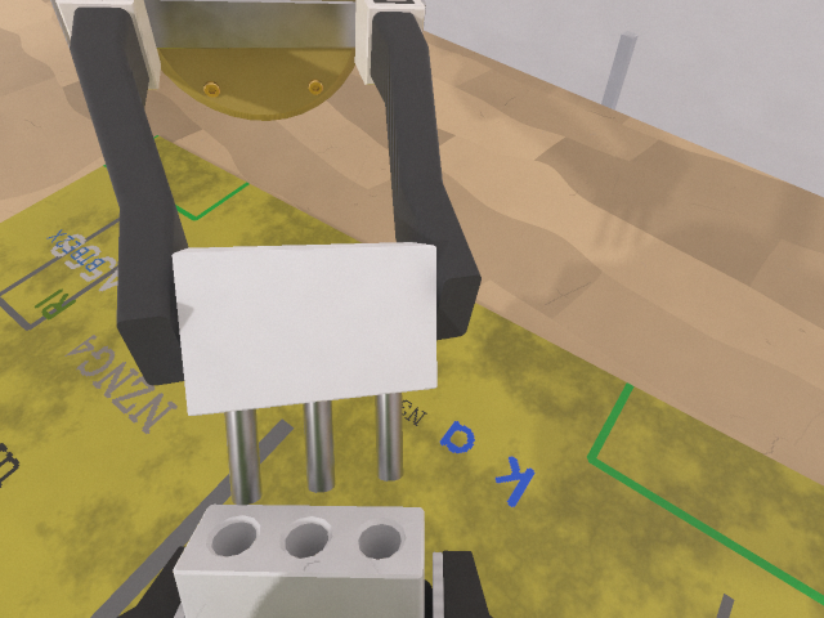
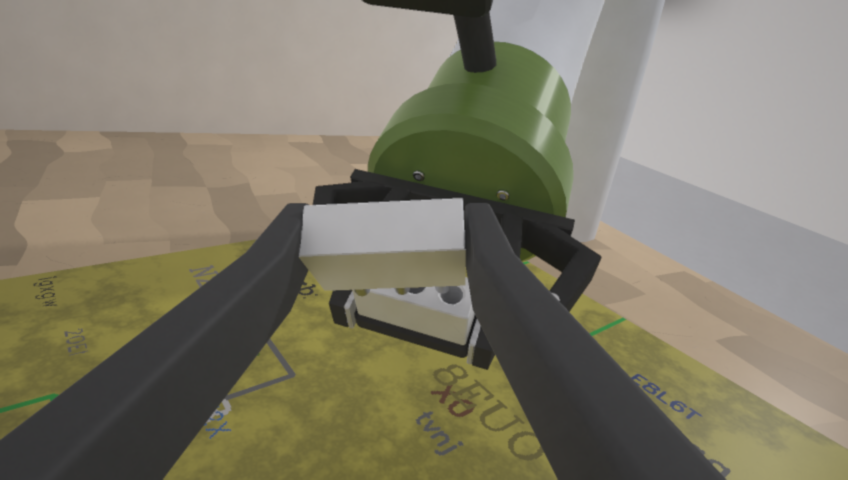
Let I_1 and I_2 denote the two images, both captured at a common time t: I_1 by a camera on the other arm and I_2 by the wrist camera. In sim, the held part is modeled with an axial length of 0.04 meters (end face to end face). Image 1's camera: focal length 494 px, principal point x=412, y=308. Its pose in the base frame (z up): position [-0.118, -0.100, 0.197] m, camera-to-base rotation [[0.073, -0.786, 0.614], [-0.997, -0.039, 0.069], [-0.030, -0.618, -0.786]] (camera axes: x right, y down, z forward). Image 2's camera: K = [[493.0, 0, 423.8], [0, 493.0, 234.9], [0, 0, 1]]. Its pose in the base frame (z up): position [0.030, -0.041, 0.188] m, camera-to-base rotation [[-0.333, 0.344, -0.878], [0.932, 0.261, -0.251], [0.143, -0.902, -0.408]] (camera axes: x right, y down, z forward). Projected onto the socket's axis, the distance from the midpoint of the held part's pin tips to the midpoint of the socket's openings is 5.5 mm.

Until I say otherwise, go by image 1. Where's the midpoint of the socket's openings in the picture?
x=306, y=536

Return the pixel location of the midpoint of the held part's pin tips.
x=321, y=485

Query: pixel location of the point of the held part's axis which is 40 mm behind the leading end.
x=309, y=247

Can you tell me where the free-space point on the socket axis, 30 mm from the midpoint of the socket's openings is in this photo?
x=286, y=375

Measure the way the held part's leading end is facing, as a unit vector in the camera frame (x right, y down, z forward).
[0.01, 0.98, 0.18]

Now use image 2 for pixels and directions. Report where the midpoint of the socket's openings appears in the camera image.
x=414, y=283

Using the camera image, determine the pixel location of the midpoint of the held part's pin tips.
x=402, y=287

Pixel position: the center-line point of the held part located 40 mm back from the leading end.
x=381, y=226

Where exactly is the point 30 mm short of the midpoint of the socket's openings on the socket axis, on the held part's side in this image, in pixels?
x=411, y=222

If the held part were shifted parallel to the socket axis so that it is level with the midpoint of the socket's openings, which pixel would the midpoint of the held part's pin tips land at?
x=403, y=296

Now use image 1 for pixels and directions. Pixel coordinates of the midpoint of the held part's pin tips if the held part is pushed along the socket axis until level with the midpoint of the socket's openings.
x=324, y=510

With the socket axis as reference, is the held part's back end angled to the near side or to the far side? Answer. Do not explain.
Far side

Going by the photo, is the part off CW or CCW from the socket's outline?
It's off 18.5° CCW.

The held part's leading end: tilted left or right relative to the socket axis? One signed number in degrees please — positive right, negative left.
-3.1

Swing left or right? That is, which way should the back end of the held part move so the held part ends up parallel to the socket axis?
Left

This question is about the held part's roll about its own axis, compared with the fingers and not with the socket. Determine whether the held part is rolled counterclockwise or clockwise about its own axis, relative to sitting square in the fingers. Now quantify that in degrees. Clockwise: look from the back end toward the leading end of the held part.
Counterclockwise, 0.6 deg

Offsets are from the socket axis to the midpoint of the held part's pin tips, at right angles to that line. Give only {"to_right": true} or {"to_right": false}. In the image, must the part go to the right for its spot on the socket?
{"to_right": false}

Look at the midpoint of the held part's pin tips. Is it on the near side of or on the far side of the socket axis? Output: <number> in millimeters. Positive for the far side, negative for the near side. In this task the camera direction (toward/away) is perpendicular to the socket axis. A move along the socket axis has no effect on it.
+5.0

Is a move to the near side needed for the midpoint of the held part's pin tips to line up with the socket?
Yes
